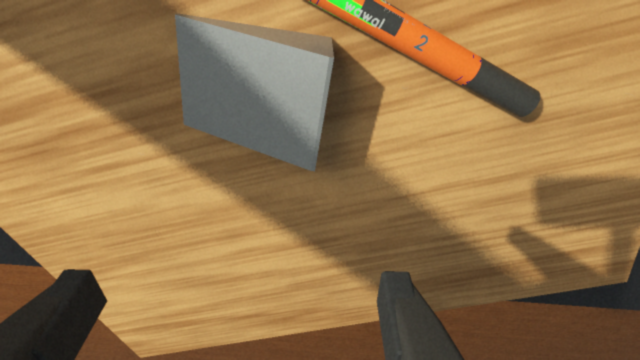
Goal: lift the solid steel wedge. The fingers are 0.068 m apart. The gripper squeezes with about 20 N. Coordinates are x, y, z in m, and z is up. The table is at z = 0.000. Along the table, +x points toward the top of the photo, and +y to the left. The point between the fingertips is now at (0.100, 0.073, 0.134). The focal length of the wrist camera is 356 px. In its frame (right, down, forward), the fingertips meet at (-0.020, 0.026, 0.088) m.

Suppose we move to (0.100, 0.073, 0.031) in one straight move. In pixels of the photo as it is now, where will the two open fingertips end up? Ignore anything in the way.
(207, 109) and (349, 110)

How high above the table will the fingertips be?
0.031 m

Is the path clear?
Yes

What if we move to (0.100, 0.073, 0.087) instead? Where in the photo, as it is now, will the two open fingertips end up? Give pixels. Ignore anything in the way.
(167, 175) and (360, 177)

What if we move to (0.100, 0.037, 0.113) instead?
(259, 226) and (490, 228)

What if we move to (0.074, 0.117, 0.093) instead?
(63, 243) and (242, 244)

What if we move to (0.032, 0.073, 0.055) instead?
(219, 245) and (346, 246)

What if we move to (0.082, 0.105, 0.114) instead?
(53, 272) and (267, 273)

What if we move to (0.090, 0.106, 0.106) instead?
(51, 235) and (261, 237)
